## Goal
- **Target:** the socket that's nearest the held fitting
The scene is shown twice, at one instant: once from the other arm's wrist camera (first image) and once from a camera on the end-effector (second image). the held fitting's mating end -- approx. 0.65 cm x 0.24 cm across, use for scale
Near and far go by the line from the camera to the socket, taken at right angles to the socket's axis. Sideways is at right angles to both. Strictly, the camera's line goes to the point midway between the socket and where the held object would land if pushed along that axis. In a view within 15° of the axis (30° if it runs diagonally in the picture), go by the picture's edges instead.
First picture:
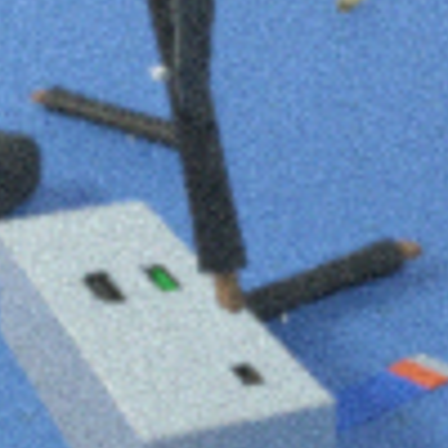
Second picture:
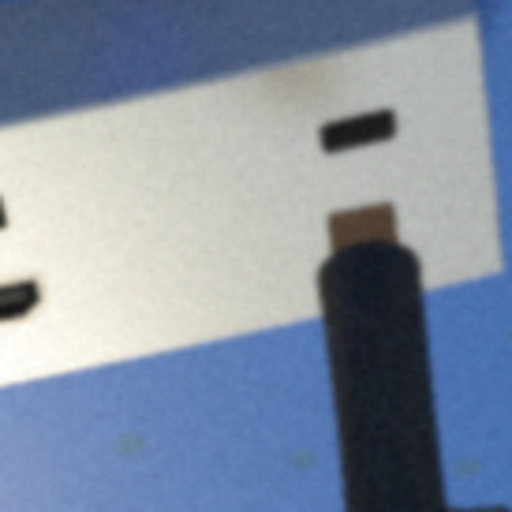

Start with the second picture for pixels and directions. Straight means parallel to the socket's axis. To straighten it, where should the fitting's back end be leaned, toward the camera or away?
It should be leaned toward the camera.
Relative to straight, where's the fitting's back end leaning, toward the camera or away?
It's leaning away from the camera.
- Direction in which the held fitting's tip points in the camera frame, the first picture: [0.19, 0.93, 0.30]
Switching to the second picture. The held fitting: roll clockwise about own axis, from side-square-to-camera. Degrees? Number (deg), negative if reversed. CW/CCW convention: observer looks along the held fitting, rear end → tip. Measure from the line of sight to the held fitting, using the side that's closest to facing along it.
-3
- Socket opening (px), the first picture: (247, 374)
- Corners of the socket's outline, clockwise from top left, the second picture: (320, 126), (392, 108), (396, 136), (324, 153)
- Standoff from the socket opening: 11.4 mm
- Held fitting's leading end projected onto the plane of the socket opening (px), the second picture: (337, 150)
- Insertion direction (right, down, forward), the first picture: [0.02, 0.92, 0.38]
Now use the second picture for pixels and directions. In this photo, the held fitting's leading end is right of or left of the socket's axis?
Left
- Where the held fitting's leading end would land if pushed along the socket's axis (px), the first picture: (232, 370)
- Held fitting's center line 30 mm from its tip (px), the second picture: (391, 466)
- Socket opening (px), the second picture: (358, 131)
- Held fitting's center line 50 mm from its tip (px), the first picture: (172, 7)
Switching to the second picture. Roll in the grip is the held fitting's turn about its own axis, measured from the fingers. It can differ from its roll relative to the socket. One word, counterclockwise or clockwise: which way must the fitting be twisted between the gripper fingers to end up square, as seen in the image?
clockwise
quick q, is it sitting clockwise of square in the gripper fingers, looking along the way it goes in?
no
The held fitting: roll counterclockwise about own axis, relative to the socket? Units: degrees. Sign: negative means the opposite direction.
3
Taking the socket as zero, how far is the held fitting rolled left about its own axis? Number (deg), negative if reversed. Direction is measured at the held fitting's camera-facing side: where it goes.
3
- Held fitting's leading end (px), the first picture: (231, 307)
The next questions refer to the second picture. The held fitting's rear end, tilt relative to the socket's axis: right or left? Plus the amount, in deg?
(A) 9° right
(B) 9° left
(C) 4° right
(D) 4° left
B
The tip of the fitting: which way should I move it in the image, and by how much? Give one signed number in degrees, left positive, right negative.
9°
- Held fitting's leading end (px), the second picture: (361, 215)
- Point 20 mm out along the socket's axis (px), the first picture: (246, 262)
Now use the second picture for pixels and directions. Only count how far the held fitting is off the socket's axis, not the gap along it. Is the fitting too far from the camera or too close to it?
Too far from the camera, by 1.3 mm.
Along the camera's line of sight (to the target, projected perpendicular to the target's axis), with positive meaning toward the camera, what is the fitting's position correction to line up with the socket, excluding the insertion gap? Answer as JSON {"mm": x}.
{"mm": 1.3}
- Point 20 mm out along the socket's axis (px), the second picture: (404, 248)
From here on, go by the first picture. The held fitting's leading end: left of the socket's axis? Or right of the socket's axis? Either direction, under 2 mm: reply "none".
Left
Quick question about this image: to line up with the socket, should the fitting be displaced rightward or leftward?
It should be displaced rightward.
